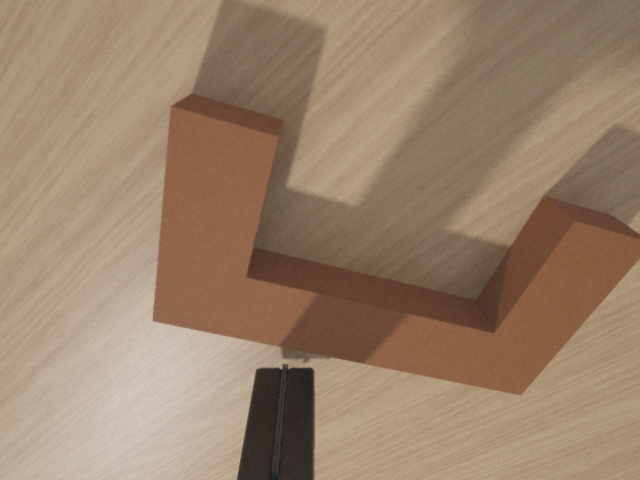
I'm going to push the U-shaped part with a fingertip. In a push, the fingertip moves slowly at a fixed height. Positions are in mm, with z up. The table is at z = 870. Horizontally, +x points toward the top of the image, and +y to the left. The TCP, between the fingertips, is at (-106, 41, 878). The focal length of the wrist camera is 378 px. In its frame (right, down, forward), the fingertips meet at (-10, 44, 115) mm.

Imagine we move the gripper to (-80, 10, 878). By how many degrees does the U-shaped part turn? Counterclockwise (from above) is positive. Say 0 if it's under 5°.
17

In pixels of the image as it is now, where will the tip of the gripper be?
(398, 318)

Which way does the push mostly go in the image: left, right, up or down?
right

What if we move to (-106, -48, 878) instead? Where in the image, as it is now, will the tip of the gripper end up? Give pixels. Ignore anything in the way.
(577, 382)

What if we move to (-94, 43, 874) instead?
(278, 347)
